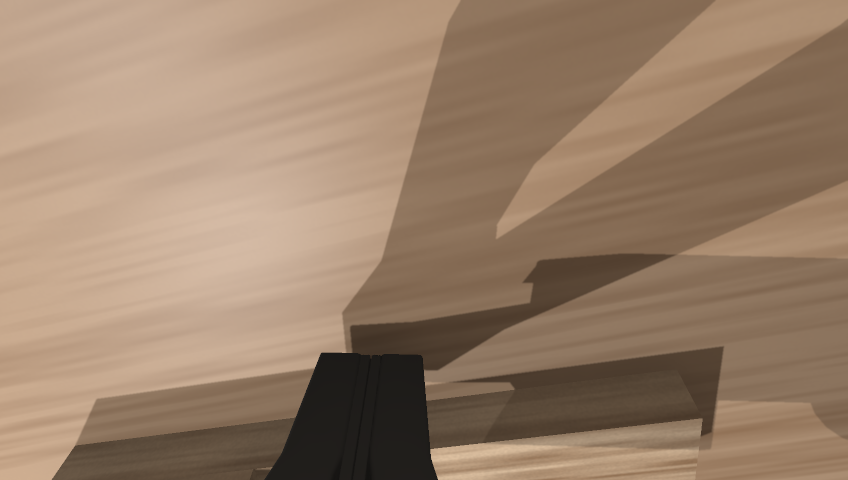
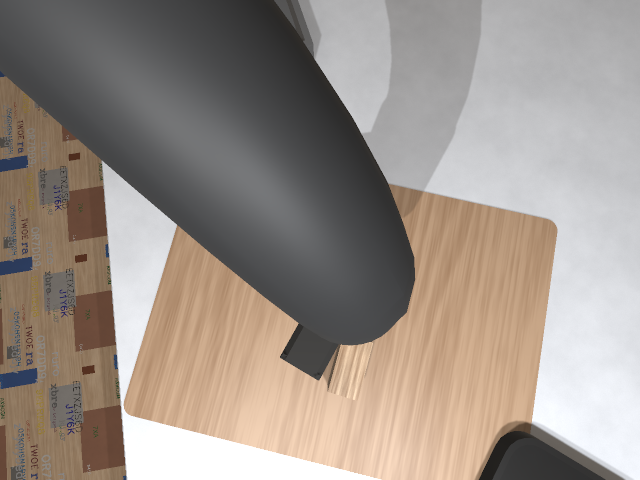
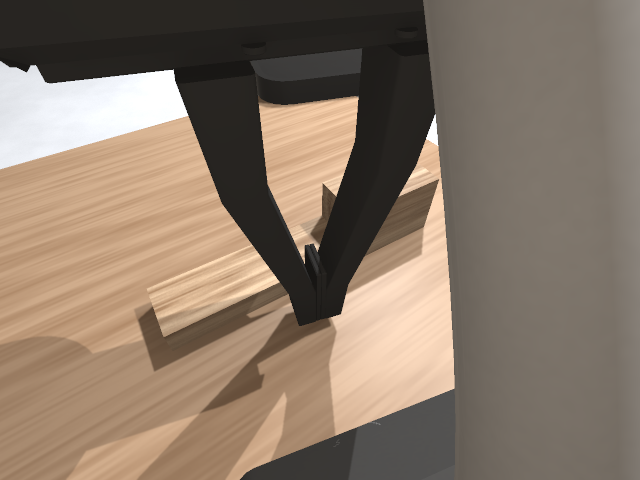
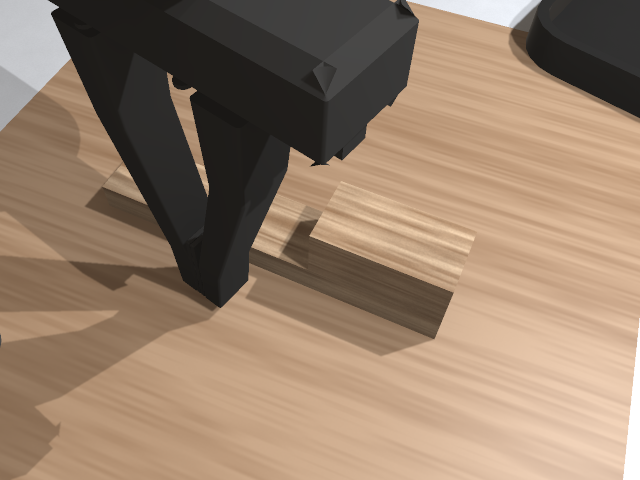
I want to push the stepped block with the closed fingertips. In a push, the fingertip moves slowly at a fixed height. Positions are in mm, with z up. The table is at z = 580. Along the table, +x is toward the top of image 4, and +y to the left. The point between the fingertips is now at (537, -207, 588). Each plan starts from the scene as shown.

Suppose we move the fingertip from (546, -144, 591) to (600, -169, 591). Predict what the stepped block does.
It slides, and turns clockwise by about 15° (seen from above).

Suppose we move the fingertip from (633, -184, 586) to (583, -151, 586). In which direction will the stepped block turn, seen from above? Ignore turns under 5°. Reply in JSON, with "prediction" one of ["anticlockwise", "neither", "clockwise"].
{"prediction": "anticlockwise"}

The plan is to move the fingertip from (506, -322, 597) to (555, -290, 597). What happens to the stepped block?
It slides, and turns counterclockwise by about 15° (seen from above).

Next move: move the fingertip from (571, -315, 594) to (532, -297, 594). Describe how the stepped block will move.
It slides, and turns clockwise by about 15° (seen from above).

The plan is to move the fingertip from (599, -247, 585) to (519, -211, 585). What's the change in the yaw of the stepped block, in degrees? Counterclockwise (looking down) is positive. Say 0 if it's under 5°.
55

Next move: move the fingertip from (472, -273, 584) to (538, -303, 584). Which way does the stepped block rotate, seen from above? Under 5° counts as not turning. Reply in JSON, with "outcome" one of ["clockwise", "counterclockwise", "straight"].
{"outcome": "counterclockwise"}
